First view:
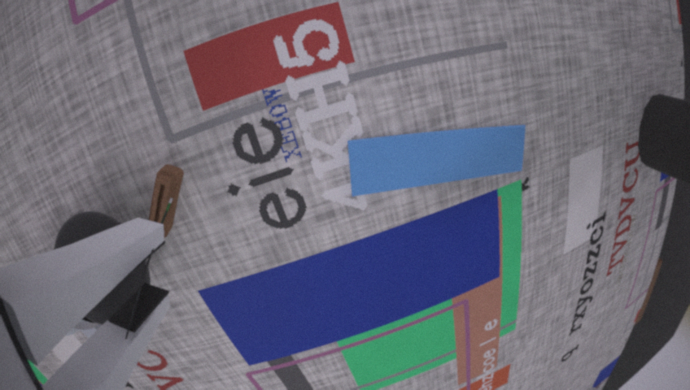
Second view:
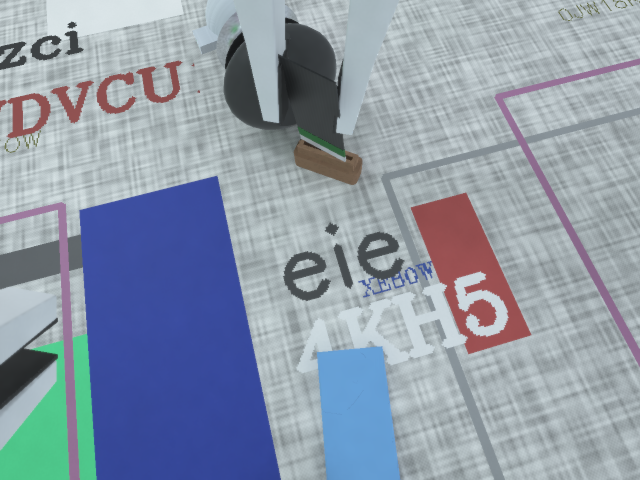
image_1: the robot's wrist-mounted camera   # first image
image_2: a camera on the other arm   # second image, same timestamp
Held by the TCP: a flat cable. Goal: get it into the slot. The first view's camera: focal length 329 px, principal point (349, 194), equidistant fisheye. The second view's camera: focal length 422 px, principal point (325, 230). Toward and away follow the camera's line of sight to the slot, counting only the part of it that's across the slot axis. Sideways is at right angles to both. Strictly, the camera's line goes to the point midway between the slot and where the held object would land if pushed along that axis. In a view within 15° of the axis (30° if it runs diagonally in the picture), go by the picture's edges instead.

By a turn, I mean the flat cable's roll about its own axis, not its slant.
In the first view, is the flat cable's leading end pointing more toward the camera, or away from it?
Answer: away

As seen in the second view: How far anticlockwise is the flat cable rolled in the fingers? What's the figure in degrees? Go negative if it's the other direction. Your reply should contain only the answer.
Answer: -22
